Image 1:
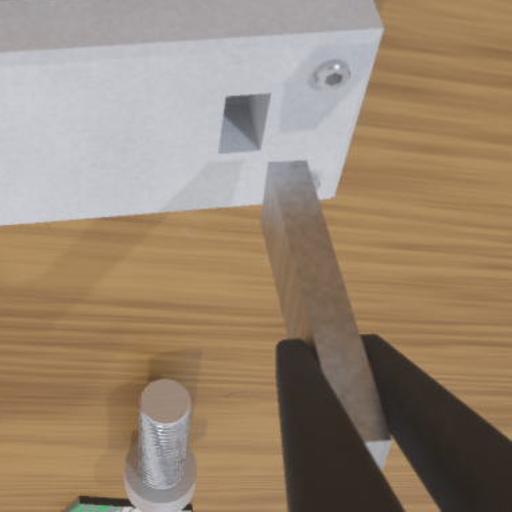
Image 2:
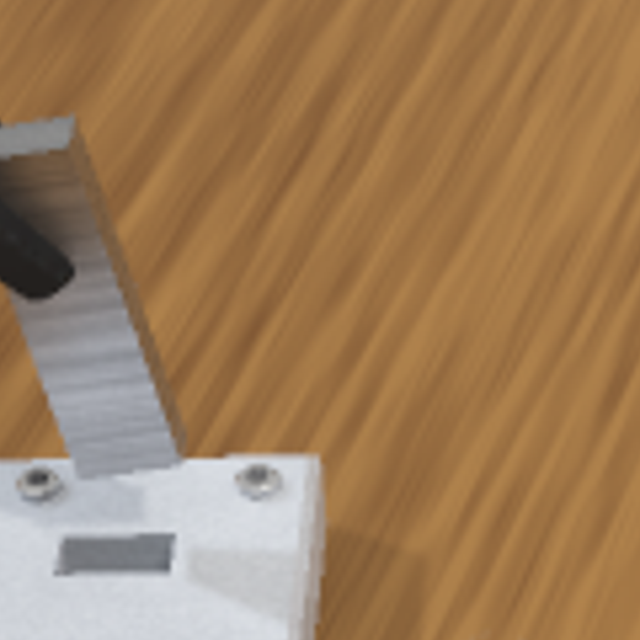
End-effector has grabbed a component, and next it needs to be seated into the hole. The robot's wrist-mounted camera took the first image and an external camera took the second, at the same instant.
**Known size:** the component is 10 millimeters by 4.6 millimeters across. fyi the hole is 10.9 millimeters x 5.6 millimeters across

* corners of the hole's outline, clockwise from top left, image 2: [61, 535], [175, 534], [169, 573], [53, 574]
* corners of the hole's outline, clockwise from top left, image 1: [225, 96], [271, 93], [260, 150], [217, 154]
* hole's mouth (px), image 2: [115, 554]
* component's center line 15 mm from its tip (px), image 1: [308, 285]
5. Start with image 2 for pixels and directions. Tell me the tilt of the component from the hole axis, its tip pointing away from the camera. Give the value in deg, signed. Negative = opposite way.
0
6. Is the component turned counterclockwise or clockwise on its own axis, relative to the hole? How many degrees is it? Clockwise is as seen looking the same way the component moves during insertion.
0°
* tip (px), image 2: [133, 456]
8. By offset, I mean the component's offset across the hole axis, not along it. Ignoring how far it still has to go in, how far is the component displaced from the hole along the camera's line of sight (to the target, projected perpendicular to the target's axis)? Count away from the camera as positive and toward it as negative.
+2.9 mm
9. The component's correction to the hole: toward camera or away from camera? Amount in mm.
Toward camera, 2.9 mm.
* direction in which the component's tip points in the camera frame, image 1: [-0.09, -0.68, 0.72]
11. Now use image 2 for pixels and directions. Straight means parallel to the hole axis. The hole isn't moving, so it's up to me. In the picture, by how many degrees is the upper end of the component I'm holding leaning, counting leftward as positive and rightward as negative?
10°
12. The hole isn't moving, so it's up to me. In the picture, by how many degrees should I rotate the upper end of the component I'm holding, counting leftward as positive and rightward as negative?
-10°
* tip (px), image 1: [282, 191]
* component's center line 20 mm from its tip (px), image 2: [74, 295]
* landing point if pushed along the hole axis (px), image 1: [268, 134]
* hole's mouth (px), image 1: [243, 124]
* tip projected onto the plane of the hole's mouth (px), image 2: [143, 530]
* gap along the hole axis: 9.1 mm
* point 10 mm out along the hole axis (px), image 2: [103, 473]
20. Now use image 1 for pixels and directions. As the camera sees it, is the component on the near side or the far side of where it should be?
the far side
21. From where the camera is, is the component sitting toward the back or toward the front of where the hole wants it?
back
